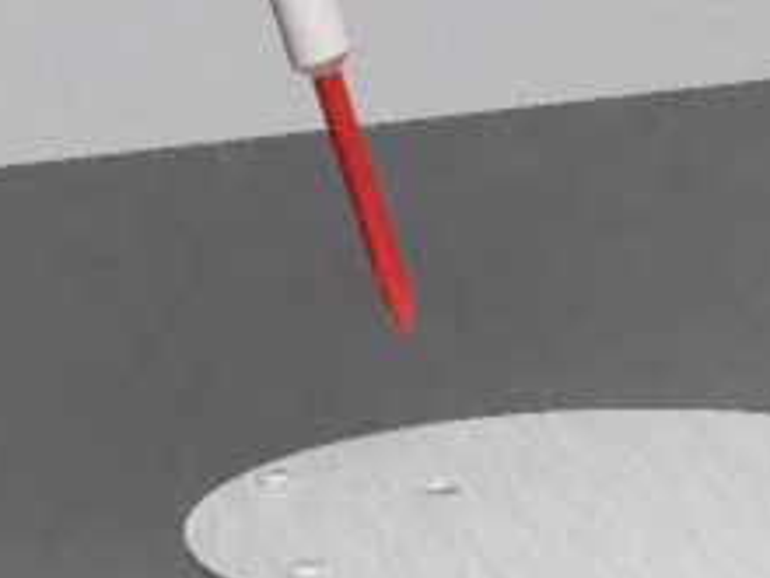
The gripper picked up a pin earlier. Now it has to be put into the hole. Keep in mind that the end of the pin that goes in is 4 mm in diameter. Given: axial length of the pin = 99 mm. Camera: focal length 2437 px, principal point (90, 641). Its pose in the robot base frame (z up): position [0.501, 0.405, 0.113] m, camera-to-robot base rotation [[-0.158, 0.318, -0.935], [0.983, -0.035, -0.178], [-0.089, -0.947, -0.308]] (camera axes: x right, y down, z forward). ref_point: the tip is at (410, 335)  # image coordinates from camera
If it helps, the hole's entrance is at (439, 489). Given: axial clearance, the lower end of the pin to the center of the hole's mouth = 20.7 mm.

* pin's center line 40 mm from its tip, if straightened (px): (395, 32)
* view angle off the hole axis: 75°
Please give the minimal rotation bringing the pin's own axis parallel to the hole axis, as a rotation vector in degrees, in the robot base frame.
[-14, -3, 0]
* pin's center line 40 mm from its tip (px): (318, 50)
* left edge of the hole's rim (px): (419, 490)
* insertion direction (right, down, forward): [0.09, 0.95, 0.31]
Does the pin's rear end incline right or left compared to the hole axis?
left
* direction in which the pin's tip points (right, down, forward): [0.34, 0.89, 0.31]
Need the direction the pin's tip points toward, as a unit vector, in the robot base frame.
[-0.06, 0.25, -0.97]
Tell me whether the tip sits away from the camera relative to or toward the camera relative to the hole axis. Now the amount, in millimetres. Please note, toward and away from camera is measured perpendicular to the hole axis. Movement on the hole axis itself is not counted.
away, 4 mm
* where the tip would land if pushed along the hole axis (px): (417, 484)
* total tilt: 15°
